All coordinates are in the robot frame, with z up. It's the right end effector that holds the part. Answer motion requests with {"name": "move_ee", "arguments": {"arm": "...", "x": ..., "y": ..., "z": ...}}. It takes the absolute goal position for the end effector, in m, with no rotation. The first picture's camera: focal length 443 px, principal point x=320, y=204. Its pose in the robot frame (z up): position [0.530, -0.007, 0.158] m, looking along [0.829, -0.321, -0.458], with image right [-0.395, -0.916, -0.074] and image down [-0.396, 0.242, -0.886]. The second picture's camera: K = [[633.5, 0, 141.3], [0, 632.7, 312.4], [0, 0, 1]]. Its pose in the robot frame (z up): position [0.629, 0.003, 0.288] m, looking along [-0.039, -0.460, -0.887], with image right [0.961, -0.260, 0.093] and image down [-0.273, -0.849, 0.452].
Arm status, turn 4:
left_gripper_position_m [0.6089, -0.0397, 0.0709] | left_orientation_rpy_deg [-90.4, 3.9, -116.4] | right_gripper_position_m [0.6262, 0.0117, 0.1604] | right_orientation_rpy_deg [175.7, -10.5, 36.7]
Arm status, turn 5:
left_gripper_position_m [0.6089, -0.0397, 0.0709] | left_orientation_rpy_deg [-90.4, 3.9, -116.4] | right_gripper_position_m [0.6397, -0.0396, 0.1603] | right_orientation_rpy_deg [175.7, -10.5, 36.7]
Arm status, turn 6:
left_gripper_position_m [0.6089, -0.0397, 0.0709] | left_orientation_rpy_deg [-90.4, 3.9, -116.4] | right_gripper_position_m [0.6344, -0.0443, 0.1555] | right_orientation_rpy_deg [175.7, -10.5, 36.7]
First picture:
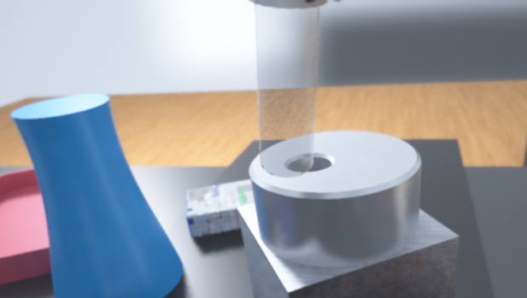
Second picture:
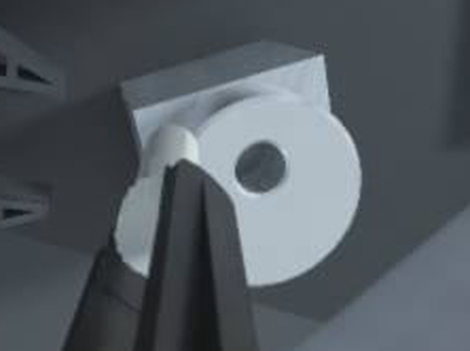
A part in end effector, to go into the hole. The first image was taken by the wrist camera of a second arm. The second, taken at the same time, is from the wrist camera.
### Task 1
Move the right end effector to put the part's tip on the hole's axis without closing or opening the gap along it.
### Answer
{"name": "move_ee", "arguments": {"arm": "right", "x": 0.6607, "y": -0.0609, "z": 0.1555}}

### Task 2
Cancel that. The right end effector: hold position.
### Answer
{"name": "move_ee", "arguments": {"arm": "right", "x": 0.6344, "y": -0.0443, "z": 0.1555}}
